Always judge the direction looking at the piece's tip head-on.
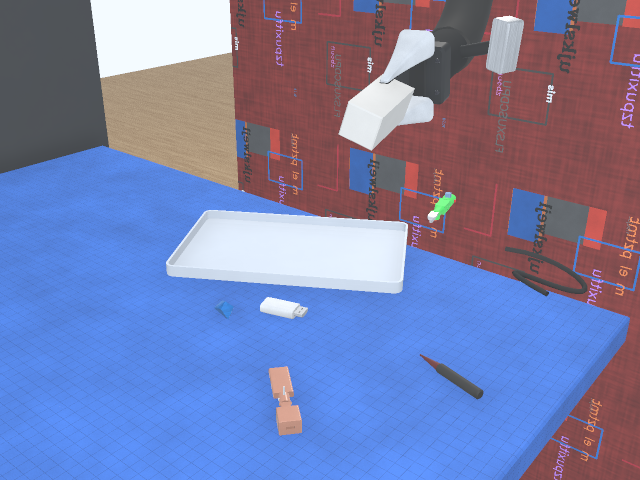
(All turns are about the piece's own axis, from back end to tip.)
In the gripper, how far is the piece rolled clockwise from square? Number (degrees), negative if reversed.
20
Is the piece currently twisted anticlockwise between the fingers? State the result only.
no
